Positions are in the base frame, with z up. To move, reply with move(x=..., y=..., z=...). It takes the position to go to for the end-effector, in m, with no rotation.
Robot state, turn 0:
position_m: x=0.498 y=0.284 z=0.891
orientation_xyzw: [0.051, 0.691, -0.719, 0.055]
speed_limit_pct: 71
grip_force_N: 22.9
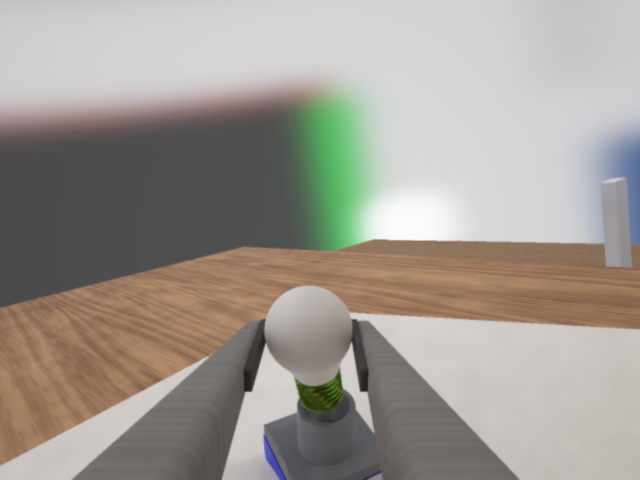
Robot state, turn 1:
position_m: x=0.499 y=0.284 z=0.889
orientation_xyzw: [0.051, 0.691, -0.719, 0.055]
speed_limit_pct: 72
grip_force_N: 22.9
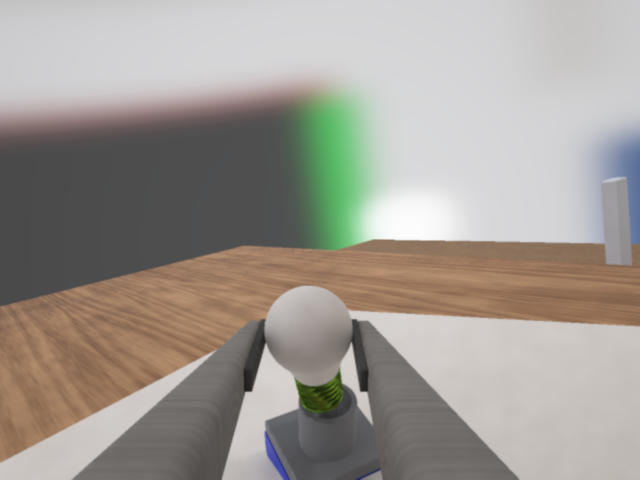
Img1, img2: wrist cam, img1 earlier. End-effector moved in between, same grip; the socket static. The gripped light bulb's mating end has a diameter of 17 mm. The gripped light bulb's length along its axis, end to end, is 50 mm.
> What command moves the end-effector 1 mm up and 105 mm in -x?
move(x=0.394, y=0.284, z=0.890)

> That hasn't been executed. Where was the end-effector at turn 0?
x=0.498 y=0.284 z=0.891
